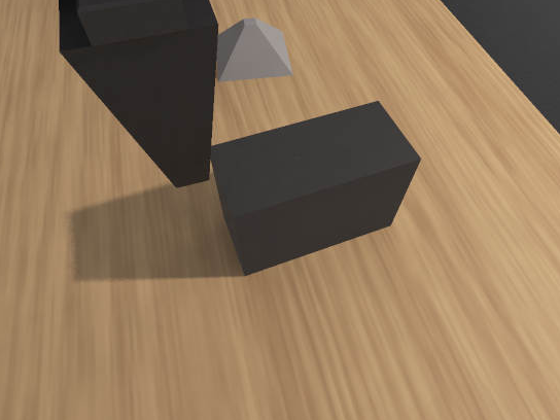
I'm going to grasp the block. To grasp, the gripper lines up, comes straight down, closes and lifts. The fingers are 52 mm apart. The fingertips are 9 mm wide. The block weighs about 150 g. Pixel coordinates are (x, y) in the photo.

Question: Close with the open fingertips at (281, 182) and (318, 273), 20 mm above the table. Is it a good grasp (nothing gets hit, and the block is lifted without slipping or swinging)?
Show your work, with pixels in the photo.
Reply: Way in: a finger hits the block at (271, 136).
Answer: No
